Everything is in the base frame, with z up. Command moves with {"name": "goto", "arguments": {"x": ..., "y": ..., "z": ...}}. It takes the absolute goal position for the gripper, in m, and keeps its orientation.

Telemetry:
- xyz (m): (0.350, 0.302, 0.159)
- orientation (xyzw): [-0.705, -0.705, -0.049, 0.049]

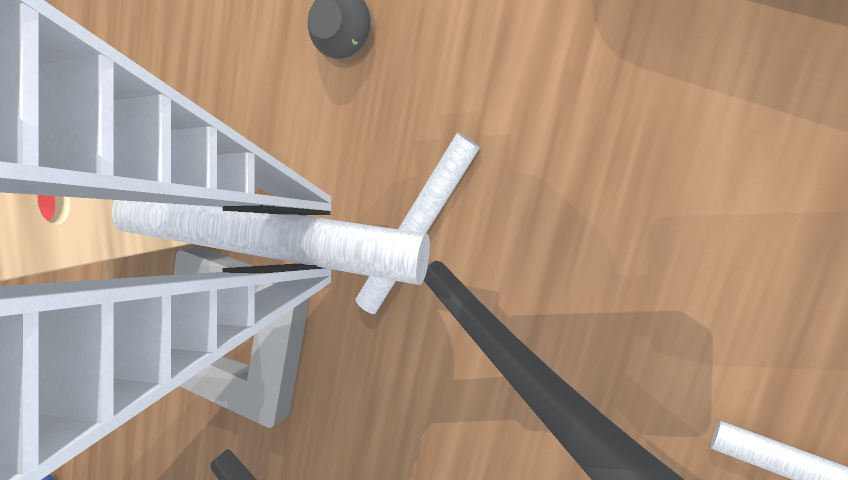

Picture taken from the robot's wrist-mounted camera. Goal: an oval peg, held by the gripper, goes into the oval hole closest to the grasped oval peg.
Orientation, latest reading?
[-0.705, -0.705, -0.049, 0.049]
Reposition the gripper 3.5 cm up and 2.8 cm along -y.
{"name": "goto", "arguments": {"x": 0.350, "y": 0.274, "z": 0.194}}
